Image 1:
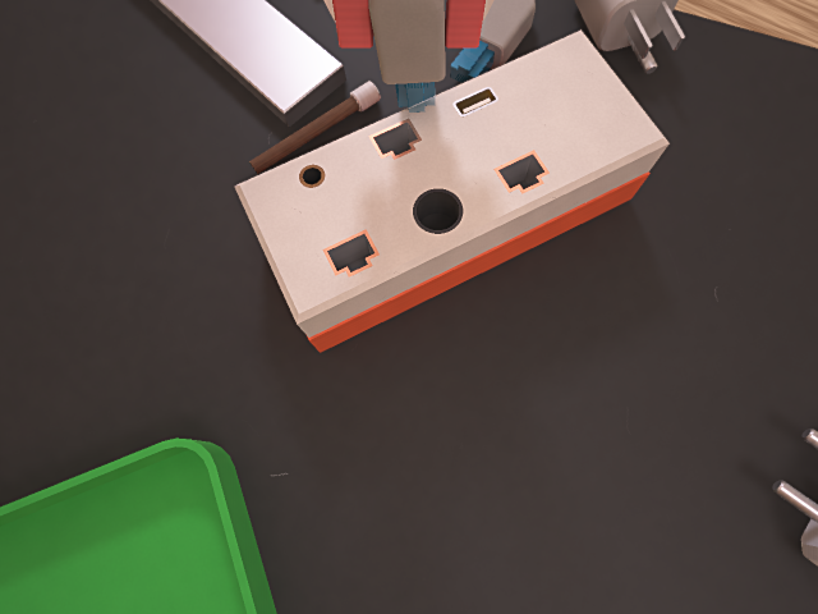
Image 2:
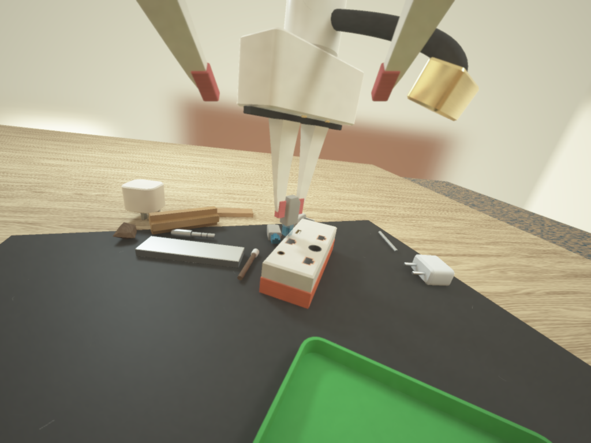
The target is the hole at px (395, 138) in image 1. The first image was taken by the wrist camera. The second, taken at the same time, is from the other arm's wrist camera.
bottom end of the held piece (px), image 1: (416, 97)
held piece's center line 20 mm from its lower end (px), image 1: (412, 52)
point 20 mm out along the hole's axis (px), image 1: (390, 94)
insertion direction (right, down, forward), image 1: [0.04, 0.30, 0.95]
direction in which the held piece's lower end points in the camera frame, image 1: [0.08, 0.26, 0.96]
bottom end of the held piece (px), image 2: (287, 233)
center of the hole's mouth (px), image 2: (290, 241)
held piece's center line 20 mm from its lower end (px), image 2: (289, 218)
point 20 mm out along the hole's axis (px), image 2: (292, 225)
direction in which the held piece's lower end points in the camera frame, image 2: [-0.13, 0.89, 0.44]
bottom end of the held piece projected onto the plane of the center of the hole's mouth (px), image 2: (286, 235)
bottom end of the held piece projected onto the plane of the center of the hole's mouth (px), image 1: (417, 101)
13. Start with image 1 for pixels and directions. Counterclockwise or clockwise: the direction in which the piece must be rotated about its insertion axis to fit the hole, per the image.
counterclockwise
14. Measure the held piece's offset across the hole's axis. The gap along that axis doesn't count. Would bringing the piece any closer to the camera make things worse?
No
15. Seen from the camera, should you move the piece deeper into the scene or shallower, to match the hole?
Shallower
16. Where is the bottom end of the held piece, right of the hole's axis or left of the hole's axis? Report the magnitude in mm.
8 mm right
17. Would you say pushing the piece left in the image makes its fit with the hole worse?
No
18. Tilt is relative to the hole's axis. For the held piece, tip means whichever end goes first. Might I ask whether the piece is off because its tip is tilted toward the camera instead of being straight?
No
